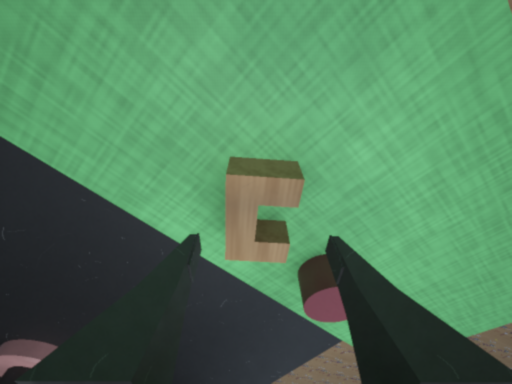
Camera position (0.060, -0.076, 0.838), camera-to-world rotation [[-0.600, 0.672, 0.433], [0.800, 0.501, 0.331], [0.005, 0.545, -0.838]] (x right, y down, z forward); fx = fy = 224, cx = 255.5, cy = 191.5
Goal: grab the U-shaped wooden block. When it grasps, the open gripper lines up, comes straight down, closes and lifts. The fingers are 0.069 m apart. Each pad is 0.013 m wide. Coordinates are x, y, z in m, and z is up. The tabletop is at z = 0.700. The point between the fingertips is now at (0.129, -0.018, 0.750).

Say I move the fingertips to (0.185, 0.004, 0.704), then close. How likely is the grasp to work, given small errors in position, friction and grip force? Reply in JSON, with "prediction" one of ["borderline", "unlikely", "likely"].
{"prediction": "unlikely"}

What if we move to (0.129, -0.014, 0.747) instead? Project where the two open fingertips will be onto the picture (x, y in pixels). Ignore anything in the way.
(208, 239) and (330, 241)

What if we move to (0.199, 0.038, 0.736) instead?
(222, 306) and (306, 307)

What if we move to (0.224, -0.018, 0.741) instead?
(142, 303) and (232, 304)

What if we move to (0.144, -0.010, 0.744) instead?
(202, 253) and (314, 255)

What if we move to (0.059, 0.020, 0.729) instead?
(333, 168) and (458, 170)

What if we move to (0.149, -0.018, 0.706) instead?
(198, 213) and (290, 215)

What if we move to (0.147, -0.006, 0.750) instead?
(203, 267) and (318, 268)

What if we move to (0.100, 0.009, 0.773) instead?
(276, 266) and (430, 268)
